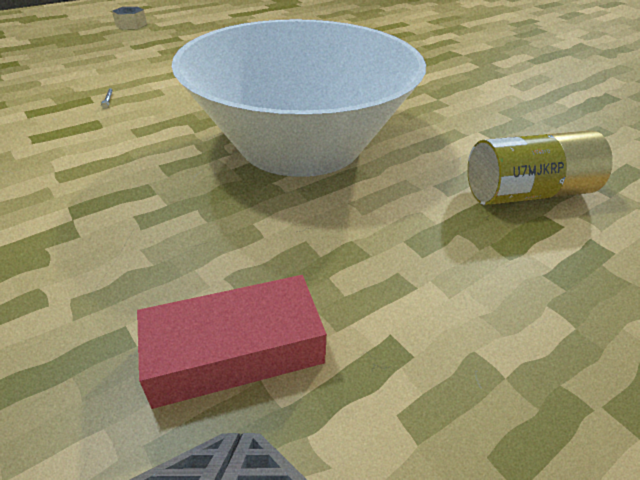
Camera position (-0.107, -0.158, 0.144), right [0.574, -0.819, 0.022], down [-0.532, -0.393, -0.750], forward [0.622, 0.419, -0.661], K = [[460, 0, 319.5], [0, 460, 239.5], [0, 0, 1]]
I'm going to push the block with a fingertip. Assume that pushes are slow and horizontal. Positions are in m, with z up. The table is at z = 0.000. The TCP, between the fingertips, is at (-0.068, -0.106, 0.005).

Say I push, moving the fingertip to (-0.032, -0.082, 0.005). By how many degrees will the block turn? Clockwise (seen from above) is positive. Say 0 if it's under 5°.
-24
